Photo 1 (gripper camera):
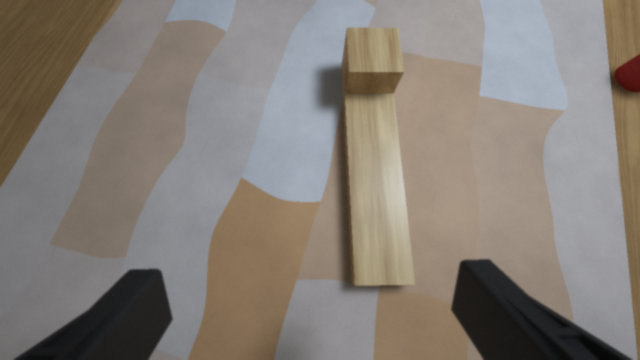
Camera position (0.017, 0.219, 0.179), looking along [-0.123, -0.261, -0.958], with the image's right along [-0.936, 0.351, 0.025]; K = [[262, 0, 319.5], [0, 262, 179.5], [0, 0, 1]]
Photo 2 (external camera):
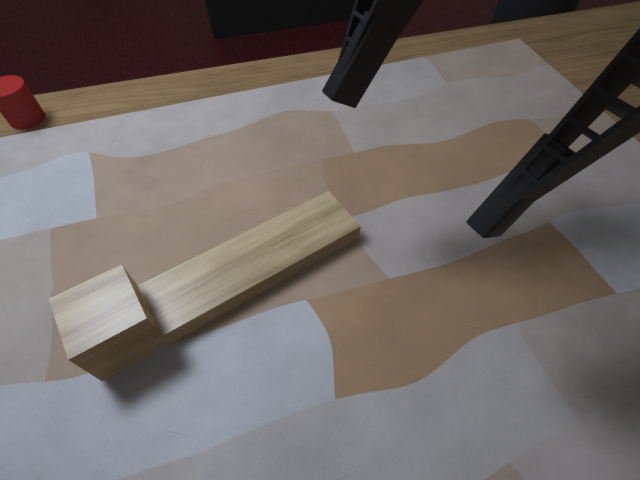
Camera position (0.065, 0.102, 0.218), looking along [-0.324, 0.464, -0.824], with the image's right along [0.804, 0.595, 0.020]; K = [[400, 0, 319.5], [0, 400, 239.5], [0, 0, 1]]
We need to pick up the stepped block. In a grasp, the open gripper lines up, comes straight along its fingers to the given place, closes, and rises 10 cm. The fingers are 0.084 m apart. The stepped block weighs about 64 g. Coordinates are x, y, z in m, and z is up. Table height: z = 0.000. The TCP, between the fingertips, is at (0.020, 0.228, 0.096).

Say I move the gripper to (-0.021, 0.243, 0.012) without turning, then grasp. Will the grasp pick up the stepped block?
Yes.

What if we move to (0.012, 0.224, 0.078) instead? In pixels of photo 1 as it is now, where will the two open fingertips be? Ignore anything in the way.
(214, 268) and (440, 261)

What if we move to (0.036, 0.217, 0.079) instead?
(143, 273) and (377, 266)
